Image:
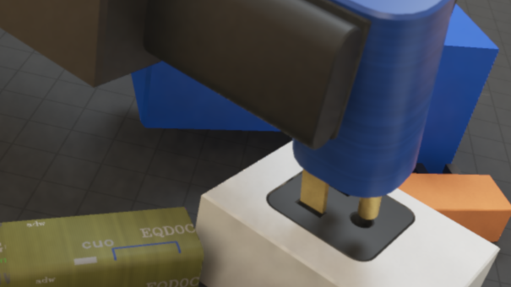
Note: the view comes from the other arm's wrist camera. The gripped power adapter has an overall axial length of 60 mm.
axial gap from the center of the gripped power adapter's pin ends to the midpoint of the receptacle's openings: 6.5 mm

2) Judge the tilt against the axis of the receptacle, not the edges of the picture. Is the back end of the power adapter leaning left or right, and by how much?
Left, 7°

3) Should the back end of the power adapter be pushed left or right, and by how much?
Right, 7°

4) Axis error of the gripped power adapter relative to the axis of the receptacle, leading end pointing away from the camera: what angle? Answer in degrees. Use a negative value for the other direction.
12
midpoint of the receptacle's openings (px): (342, 207)

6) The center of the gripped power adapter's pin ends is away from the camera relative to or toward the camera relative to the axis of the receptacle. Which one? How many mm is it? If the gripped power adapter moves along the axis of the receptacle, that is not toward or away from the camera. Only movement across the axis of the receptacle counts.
toward, 5.7 mm

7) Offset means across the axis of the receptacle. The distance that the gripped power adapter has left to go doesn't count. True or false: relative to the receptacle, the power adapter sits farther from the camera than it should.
False
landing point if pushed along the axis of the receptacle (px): (339, 221)
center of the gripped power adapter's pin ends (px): (346, 200)
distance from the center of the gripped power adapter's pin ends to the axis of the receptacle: 5.7 mm
